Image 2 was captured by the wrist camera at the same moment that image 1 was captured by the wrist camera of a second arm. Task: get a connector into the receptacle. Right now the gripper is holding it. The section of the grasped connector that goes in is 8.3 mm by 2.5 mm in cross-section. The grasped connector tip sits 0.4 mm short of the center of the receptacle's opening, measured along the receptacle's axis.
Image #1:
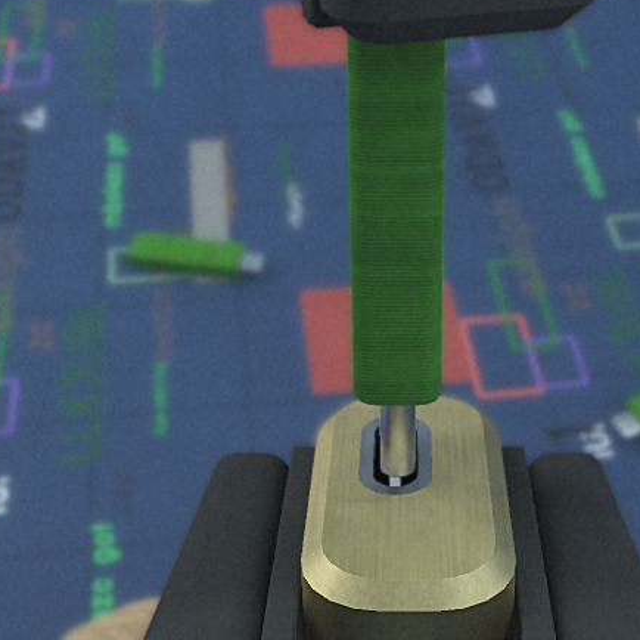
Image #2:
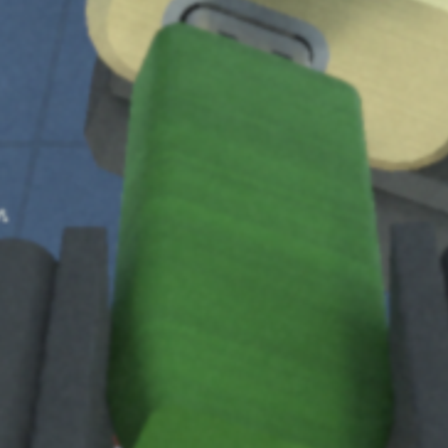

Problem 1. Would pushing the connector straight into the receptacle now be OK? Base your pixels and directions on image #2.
Yes. It's lined up and straight, so slide it straight in.
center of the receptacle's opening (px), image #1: (395, 453)
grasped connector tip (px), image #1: (398, 448)
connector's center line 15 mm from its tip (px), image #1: (397, 259)
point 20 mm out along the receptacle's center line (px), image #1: (394, 196)
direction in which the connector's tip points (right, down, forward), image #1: [0.00, 0.94, 0.35]
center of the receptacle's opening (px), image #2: (245, 40)
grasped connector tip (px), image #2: (247, 40)
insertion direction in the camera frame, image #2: [-0.02, -0.35, 0.93]
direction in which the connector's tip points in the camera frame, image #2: [-0.02, -0.35, 0.93]
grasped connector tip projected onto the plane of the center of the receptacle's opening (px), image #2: (247, 37)
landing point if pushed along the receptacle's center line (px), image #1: (398, 453)
